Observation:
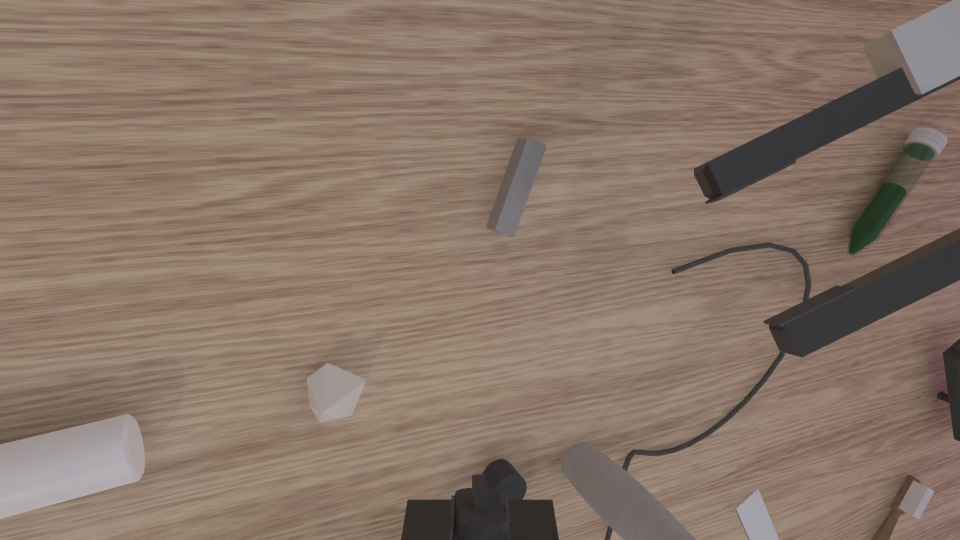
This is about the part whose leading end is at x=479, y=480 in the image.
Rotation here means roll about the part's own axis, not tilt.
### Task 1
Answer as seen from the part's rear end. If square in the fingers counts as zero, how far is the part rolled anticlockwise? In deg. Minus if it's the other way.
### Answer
-7
